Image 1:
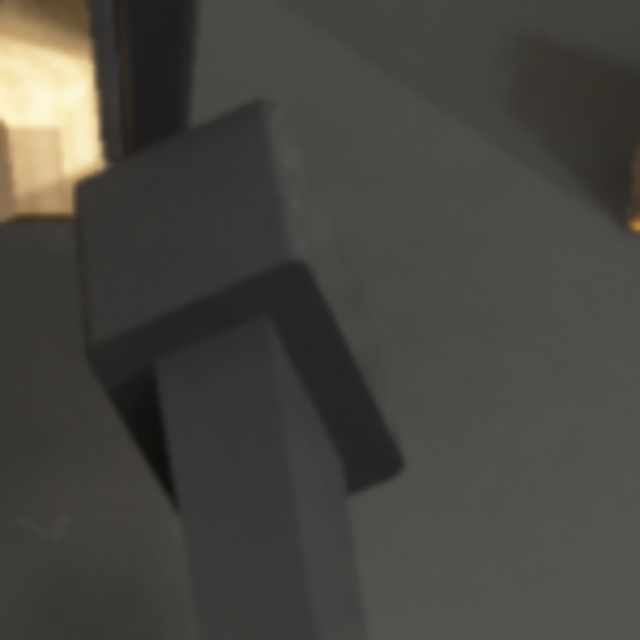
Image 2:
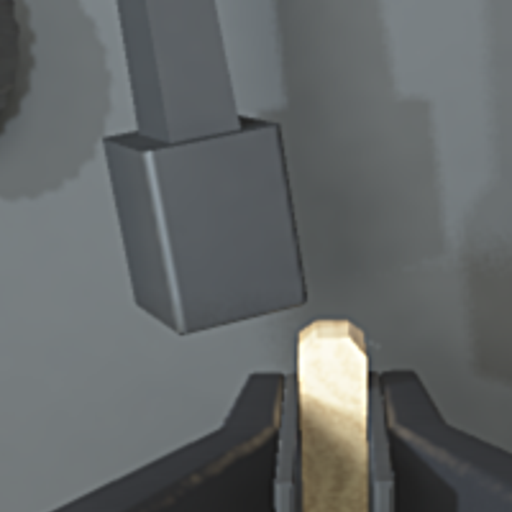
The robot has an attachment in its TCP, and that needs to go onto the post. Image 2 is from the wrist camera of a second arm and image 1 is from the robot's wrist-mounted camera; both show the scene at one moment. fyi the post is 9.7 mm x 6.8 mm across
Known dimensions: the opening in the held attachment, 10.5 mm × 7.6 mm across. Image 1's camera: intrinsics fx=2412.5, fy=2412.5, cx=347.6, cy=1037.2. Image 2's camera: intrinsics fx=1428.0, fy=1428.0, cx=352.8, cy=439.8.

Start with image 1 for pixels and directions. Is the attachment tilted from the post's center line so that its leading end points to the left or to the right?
left

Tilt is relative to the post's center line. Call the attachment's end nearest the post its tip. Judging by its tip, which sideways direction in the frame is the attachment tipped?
Left

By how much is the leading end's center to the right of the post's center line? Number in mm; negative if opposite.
12.6

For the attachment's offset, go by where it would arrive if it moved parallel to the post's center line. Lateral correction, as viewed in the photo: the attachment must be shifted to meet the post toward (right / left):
Left

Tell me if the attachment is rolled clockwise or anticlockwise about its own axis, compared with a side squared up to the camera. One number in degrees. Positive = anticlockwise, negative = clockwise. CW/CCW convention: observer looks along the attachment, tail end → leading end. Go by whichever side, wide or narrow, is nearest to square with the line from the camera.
16

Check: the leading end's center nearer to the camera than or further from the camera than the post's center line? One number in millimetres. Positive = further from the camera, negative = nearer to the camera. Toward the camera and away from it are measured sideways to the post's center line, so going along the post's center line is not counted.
2.1

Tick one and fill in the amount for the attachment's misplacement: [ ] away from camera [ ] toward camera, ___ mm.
Away from camera, 2.1 mm

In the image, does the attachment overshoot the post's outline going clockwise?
No.
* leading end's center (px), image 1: x=223, y=245
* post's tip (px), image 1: x=38, y=170
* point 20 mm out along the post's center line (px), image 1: x=8, y=345
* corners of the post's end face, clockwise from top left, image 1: x=7, y=125, x=60, y=125, x=69, y=214, x=18, y=214
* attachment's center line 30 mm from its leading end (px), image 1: x=268, y=529
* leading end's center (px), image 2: x=219, y=304
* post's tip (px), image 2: x=331, y=330
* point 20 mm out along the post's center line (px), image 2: x=328, y=138
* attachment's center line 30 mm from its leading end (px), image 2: x=167, y=17
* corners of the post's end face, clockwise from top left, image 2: x=315, y=321, x=347, y=321, x=348, y=338, x=315, y=339
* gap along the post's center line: 1.8 mm
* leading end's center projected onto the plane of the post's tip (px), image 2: x=220, y=320
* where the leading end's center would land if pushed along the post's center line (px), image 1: x=224, y=231
